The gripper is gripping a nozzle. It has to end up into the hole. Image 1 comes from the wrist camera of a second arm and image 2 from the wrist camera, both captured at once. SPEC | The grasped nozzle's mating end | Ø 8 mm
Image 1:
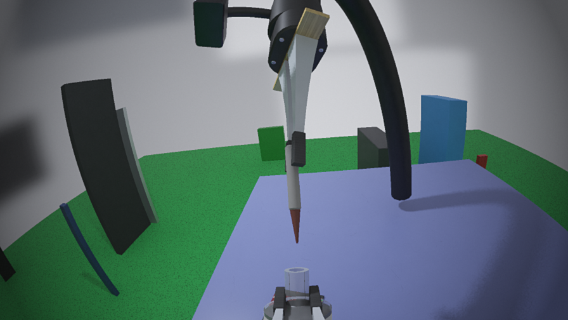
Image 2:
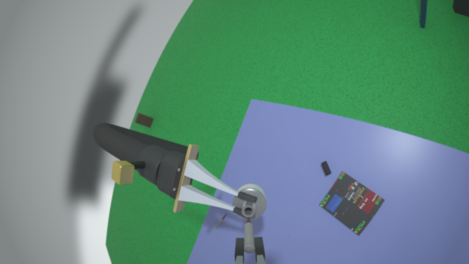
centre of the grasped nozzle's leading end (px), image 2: (248, 217)
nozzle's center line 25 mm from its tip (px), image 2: (248, 225)
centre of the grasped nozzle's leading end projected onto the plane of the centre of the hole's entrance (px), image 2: (249, 212)
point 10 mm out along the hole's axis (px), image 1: (296, 256)
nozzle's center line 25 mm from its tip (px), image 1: (295, 210)
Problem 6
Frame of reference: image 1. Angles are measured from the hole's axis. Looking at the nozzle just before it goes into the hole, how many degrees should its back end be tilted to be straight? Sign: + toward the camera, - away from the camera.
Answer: +3.6°
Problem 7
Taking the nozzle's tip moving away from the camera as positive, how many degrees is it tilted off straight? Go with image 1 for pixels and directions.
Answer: -3.6°
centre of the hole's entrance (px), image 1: (296, 269)
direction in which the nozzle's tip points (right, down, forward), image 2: [0.06, 0.09, 0.99]
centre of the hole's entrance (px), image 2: (248, 211)
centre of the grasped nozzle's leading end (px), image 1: (297, 243)
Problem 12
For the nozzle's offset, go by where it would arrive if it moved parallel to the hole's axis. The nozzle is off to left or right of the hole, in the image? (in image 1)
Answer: Right
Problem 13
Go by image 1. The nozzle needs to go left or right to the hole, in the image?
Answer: Left
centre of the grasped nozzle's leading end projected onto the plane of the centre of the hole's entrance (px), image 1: (298, 269)
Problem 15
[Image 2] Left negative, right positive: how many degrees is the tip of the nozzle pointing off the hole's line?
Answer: -3.7°
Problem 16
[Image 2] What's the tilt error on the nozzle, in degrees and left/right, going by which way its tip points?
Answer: 3.7° left
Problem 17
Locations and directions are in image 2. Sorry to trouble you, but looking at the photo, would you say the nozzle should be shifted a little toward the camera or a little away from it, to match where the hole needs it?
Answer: toward
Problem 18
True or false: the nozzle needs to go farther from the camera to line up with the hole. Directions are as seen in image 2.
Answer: False
